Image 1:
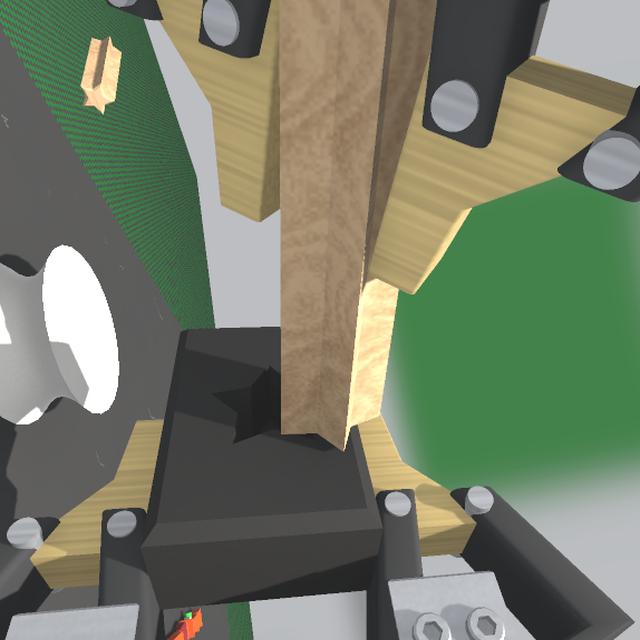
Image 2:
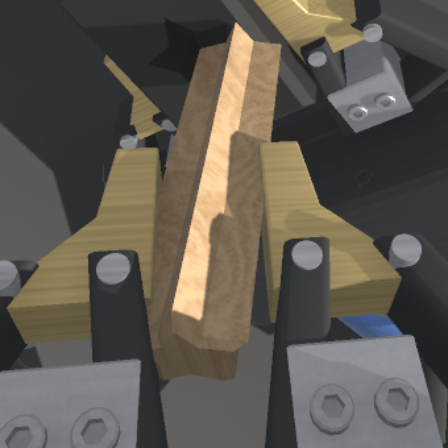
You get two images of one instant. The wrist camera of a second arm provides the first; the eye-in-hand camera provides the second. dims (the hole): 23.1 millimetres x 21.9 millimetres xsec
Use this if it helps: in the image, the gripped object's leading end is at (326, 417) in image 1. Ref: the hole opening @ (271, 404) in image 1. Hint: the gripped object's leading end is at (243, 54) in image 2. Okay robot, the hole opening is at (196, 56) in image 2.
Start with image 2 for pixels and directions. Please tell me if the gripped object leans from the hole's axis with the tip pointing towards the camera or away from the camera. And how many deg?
Towards, 0.5°
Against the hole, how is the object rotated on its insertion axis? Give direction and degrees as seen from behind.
Clockwise 25.6°
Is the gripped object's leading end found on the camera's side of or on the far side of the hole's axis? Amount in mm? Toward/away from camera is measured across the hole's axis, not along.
Camera's side, 3.9 mm
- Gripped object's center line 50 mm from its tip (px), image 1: (345, 131)
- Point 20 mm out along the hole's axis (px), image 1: (270, 314)
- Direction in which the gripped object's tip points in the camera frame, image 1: [-0.05, 0.80, 0.59]
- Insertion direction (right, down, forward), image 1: [-0.05, 0.81, 0.58]
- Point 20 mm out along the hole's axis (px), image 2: (179, 114)
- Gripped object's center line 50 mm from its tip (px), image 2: (208, 237)
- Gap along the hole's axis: 0.2 mm
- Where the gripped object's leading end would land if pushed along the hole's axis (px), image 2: (243, 53)
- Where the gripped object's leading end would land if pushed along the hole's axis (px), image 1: (326, 418)
